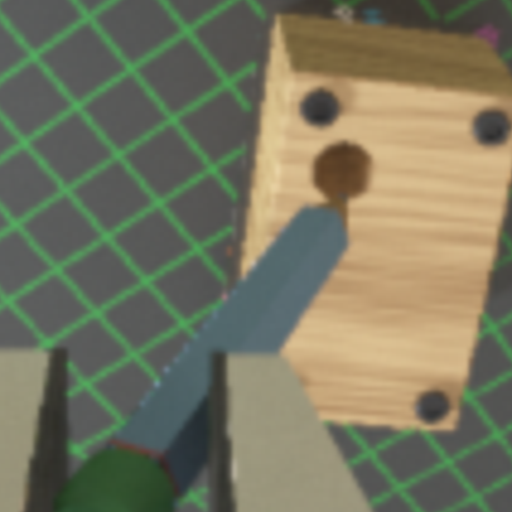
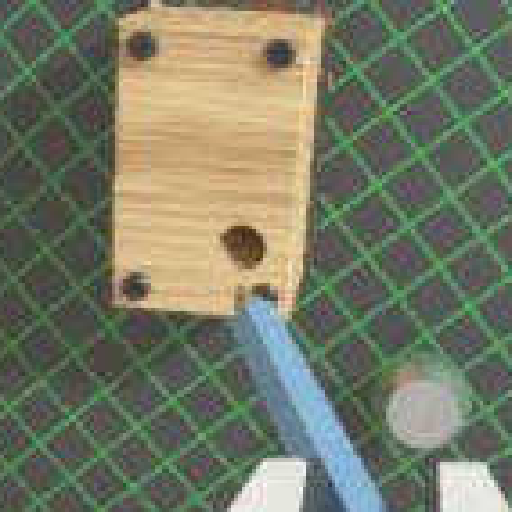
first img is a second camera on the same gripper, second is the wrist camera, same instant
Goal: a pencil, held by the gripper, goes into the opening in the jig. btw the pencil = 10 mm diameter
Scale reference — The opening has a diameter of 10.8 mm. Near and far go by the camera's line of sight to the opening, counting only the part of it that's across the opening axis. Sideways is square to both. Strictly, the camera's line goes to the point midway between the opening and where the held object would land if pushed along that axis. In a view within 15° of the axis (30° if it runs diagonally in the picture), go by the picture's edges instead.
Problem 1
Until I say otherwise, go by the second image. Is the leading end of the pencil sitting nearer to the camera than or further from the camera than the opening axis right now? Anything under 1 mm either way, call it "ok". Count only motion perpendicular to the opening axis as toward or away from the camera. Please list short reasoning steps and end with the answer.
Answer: The second image: leading end at [238, 286], opening at [241, 247]
The first image: leading end at [344, 198], opening at [343, 171]
Let g be the gap along the axis, d the offset away from the second image's camera, and s the offset to the right in the second image
s ≈ 2.9 mm
In the second image it looks 7.2 mm out along the axis: 0.33 g + 0.94 d - 0.02 s = 7.2
In the first image it looks 3.9 mm out along the axis: 0.39 g - 0.66 d - 0.65 s = 3.9
Solving: g = 17.5 mm, d = 1.6 mm
Answer: Further
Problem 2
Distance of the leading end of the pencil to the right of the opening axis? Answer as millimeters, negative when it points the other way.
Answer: 2.9
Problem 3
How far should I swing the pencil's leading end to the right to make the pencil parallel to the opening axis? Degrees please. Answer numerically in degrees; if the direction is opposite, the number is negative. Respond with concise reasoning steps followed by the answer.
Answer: Leading end at [238, 286]
50 mm back along its center line: [297, 404]
If it were straight, that would be at [191, 392]
The difference has a component of 101.5 px to the right
At about 6.34 px/mm, that's 101.5 / 6.34 = 16.0 mm
Its back end leans asin(16.0 / 50) = 19° that way, so its leading end points to the left
Answer: 19
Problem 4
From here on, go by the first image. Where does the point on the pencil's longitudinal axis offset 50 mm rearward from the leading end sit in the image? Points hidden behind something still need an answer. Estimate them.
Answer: [252, 323]
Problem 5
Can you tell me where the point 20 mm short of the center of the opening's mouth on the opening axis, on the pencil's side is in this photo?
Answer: [357, 220]
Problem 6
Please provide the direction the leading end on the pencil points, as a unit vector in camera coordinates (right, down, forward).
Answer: [0.33, -0.35, 0.88]
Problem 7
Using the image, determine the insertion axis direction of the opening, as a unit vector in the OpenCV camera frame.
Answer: [0.01, -0.44, 0.90]
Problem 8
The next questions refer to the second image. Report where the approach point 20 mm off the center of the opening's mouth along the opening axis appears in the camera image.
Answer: [226, 277]
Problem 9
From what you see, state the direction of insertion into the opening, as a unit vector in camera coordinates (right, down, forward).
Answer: [0.01, -0.44, 0.90]
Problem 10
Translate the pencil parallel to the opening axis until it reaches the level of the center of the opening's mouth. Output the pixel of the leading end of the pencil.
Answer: [250, 259]
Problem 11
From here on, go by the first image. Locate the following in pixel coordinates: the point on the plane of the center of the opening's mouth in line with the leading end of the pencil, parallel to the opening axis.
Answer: [332, 156]
